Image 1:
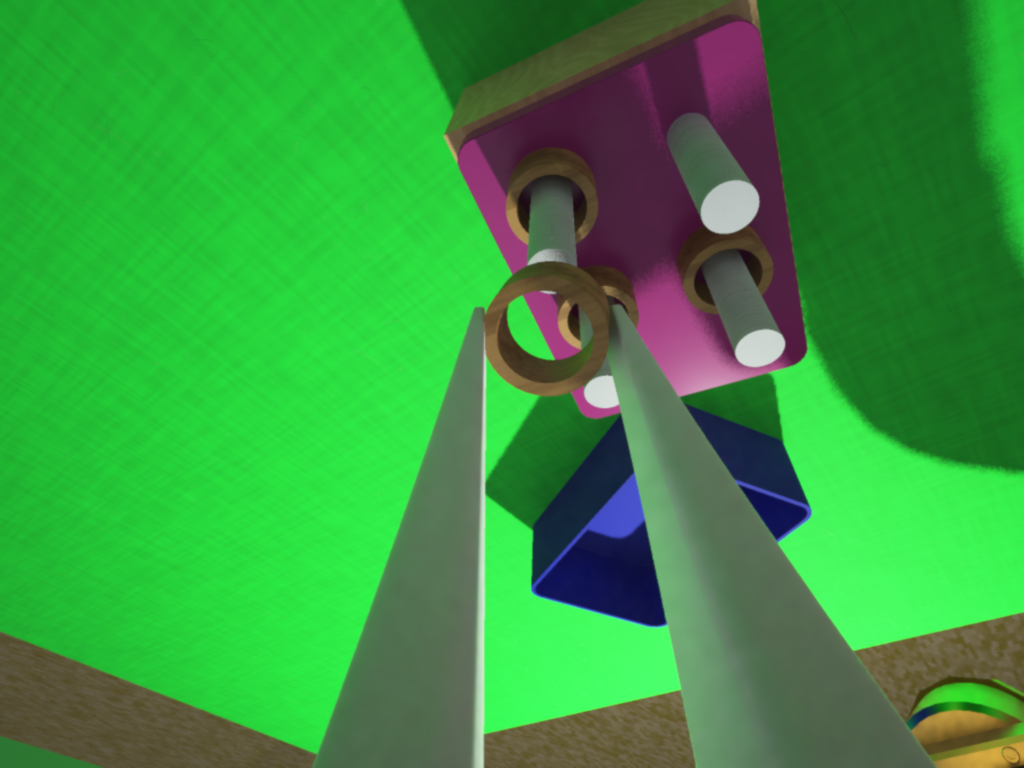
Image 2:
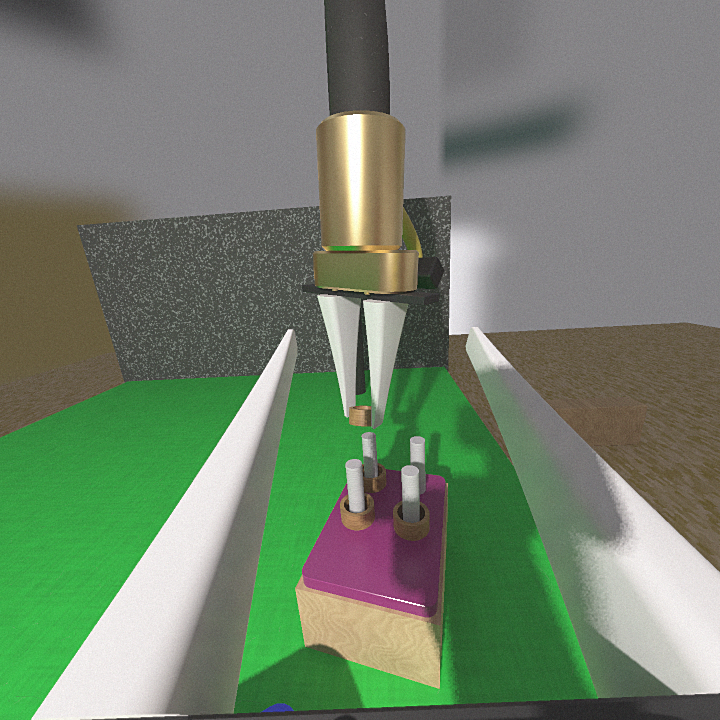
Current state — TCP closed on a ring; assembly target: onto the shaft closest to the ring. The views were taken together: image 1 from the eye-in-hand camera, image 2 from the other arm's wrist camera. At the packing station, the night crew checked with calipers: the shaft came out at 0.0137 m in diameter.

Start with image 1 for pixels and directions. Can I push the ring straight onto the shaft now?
Not yet. Swing the ring's rear end 7 degrees right and 16 degrees to the far side, pivoting on its leading end. Move the ring 5 mm to the near side. Then guide it straight on.
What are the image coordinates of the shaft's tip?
(551, 271)
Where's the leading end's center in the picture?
(551, 318)
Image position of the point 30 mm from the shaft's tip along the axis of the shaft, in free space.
(551, 338)
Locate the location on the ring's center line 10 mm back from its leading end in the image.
(546, 331)
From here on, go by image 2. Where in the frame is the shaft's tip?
(368, 435)
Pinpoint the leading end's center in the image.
(364, 423)
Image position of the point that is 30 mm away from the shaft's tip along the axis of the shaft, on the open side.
(366, 407)
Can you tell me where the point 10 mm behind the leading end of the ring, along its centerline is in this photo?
(364, 412)
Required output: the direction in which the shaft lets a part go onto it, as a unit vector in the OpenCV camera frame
[0.06, 0.95, 0.29]
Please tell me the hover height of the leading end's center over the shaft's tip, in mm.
15 mm
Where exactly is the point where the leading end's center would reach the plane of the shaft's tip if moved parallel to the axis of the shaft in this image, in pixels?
(365, 437)
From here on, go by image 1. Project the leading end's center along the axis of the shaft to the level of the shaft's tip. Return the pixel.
(551, 286)
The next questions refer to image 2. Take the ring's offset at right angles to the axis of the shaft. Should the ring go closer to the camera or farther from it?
Farther
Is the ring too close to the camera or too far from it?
Too close
